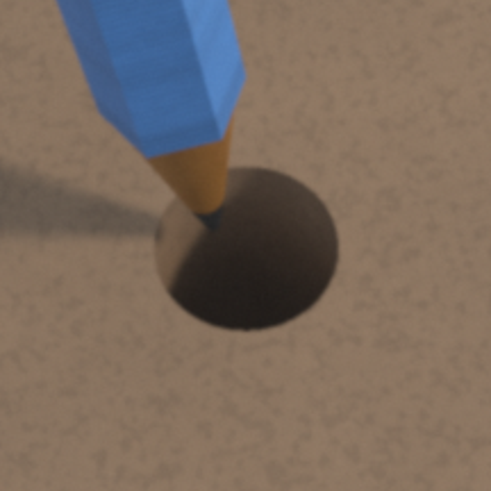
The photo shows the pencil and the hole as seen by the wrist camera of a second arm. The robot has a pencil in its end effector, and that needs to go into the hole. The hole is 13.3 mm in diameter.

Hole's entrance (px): (245, 246)
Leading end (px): (213, 225)
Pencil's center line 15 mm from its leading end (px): (178, 113)
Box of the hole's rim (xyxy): [153, 166, 338, 331]
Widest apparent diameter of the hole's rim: 185 px
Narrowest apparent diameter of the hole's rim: 164 px
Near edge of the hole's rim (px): (251, 331)
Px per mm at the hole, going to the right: 14.0
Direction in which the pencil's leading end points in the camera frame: [0.18, 0.52, 0.83]
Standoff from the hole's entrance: 2 mm
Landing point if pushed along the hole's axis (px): (214, 235)
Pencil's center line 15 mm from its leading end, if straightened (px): (204, 115)

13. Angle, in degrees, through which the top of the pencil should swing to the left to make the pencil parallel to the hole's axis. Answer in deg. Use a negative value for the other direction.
-7

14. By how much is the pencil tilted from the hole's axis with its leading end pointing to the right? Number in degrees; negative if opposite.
+7

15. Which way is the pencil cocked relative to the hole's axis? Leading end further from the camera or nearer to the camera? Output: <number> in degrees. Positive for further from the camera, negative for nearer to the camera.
-2

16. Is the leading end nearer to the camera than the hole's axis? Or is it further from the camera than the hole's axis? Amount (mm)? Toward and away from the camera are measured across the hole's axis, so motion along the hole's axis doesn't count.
Further, 1 mm

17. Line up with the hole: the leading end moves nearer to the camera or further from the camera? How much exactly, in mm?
Nearer, 1 mm
